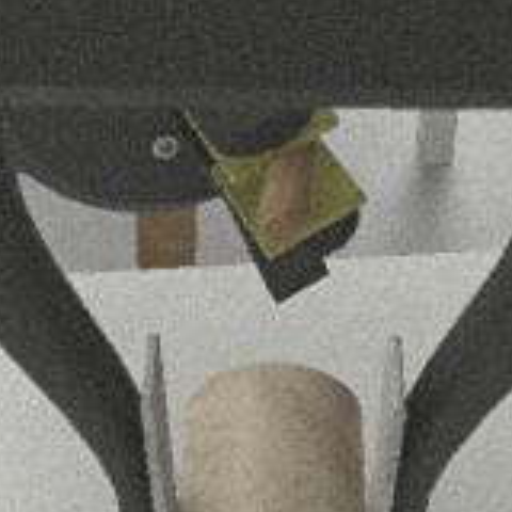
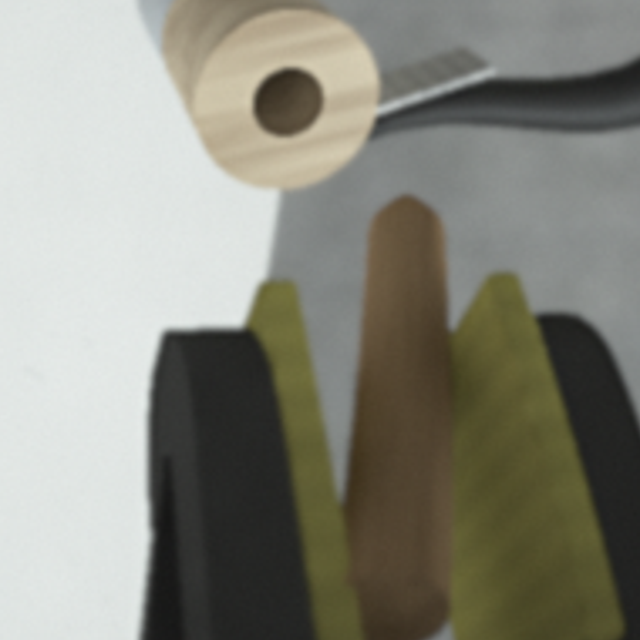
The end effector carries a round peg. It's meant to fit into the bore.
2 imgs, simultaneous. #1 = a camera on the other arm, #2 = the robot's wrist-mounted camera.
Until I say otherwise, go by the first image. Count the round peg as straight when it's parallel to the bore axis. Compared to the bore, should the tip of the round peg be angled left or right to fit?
Right.

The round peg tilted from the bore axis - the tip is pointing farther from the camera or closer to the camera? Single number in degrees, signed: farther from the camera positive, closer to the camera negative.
-20

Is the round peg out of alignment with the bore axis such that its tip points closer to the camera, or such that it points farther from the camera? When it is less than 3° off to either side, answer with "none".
Closer

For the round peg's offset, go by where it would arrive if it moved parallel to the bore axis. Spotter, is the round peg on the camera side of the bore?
Yes

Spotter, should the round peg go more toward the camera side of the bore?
No
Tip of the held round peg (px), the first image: (279, 229)
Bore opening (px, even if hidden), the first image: (273, 420)
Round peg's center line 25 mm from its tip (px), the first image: (292, 159)
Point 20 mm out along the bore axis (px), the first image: (275, 295)
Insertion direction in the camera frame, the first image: [-0.01, 0.83, -0.56]
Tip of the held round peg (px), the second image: (406, 212)
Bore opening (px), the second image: (288, 102)
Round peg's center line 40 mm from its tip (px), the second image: (392, 566)
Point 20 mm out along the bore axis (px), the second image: (345, 181)
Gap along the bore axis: 29 mm
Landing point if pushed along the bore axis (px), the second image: (311, 91)
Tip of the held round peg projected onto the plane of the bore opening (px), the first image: (277, 405)
